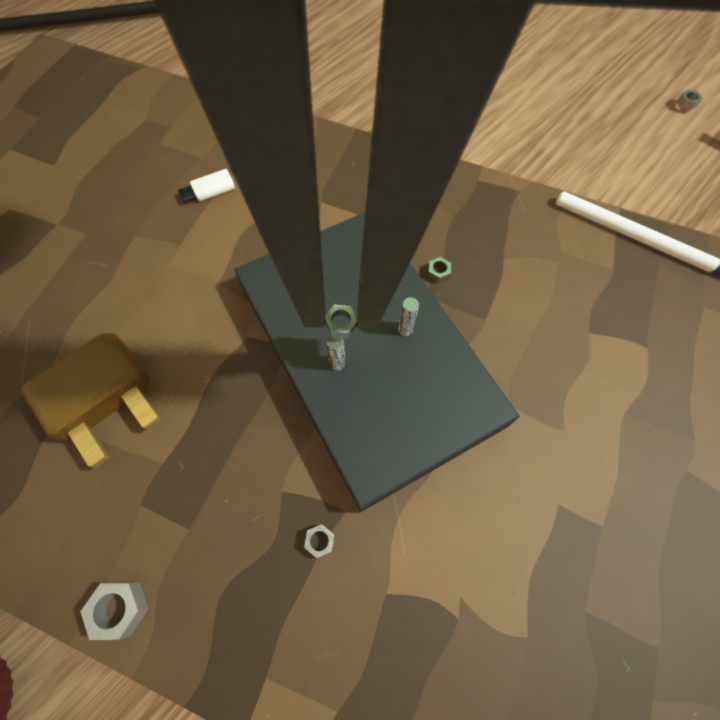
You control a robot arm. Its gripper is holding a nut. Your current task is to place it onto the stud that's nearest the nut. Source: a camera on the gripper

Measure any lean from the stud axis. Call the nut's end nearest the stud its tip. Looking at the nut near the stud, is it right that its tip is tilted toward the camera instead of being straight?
No
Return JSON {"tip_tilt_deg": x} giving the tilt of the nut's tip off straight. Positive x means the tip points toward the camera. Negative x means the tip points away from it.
{"tip_tilt_deg": -6.8}
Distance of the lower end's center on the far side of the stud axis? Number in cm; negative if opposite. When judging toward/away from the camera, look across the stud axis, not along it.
0.4
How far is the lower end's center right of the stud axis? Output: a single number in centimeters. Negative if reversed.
0.2
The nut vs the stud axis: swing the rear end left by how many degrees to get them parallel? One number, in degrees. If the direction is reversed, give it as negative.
1.7
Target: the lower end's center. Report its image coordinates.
[340, 324]
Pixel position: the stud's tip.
[335, 341]
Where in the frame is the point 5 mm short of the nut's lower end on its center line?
[341, 318]
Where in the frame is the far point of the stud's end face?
[334, 333]
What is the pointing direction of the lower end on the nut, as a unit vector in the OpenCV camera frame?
[-0.04, 0.29, 0.96]
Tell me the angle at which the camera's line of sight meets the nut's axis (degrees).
21.4°
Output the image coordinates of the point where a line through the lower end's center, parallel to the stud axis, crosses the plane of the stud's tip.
[341, 328]
